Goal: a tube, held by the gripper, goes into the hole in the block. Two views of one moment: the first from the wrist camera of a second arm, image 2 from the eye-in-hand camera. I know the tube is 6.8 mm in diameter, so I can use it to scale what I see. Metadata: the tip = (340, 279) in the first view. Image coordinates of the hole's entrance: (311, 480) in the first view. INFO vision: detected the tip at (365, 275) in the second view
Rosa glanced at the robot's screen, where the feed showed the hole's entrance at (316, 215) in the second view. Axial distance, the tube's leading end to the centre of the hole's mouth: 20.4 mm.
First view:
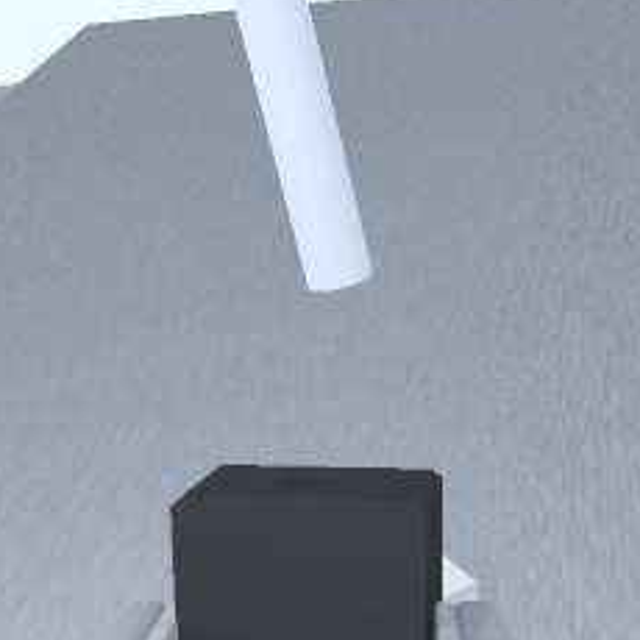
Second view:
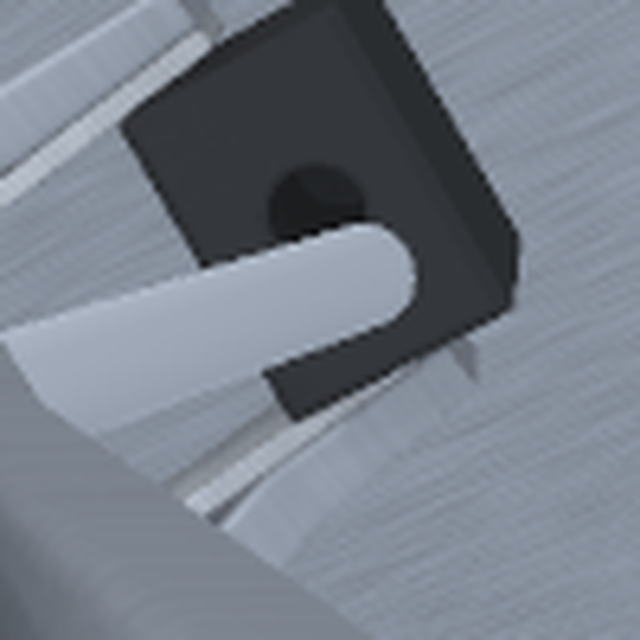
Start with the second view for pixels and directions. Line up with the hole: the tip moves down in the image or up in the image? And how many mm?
Up, 0.2 mm
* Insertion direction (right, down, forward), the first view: [0.01, 0.96, 0.27]
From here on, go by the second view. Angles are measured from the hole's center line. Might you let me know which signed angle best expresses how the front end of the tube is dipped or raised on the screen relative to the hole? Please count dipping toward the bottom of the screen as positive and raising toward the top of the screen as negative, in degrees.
+3°
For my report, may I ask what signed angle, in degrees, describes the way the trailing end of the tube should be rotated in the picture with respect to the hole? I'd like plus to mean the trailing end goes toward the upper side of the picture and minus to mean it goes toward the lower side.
-3°
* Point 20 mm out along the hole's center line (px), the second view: (293, 268)
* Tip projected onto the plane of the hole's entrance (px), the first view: (343, 473)
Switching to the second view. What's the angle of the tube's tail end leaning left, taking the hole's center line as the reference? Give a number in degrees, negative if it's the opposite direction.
17
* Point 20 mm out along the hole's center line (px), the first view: (308, 285)
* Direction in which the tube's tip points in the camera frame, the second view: [0.50, -0.12, 0.86]
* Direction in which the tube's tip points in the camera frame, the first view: [0.23, 0.87, 0.44]
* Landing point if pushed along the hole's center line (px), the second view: (383, 221)
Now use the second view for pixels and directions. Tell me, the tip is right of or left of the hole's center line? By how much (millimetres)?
Right, 4.8 mm
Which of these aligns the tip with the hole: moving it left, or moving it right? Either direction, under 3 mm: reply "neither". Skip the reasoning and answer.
Left
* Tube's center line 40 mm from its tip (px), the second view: (110, 362)
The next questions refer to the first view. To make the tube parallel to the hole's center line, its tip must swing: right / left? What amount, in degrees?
Left, 13°
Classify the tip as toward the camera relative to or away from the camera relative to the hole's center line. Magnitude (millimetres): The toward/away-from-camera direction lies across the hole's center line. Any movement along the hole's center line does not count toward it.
Away, 3.5 mm
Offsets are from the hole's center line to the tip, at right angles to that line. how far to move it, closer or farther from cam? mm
closer, 3.5 mm
